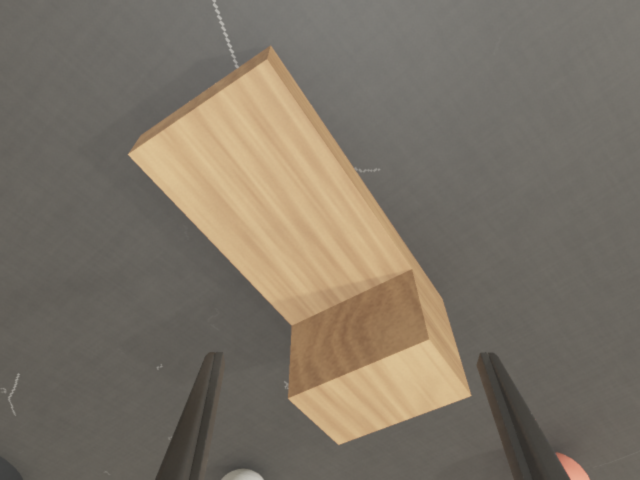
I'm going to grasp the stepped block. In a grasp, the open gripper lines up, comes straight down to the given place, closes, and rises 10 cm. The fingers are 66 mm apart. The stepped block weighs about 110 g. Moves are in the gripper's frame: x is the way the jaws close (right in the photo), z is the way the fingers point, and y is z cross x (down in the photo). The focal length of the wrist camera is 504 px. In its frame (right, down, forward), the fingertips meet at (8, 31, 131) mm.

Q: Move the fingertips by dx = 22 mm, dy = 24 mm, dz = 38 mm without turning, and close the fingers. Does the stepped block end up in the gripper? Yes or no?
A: No

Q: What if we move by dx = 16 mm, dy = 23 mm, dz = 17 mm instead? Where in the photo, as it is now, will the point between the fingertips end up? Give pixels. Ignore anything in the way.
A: (396, 365)
